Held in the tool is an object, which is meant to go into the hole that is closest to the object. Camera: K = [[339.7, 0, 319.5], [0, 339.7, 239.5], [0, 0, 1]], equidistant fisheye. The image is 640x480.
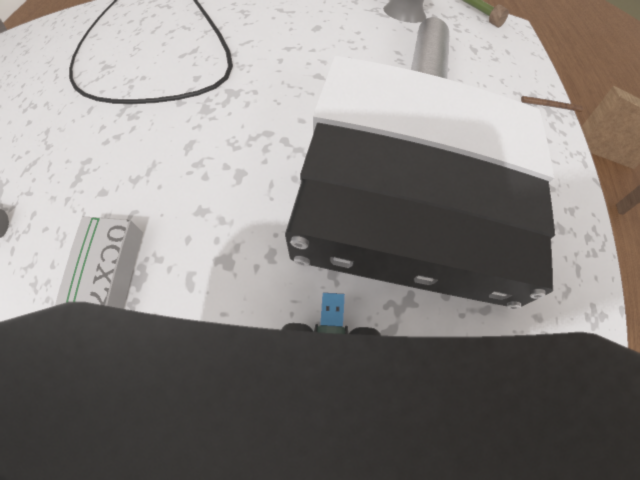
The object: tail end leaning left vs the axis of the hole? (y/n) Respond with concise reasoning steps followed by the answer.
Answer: Tip at (333, 294)
10 mm back along its center line: (331, 321)
If it were straight, that would be at (327, 320)
The difference has a component of 4.4 px right
At about 2.76 px/mm, that's 4.4 / 2.76 = 1.6 mm
Its tail end leans asin(1.6 / 10) = 9° that way, so its tip points left
So: No
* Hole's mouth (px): (341, 262)
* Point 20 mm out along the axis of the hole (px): (329, 313)
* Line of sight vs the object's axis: 80°
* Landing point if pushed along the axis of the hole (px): (340, 262)
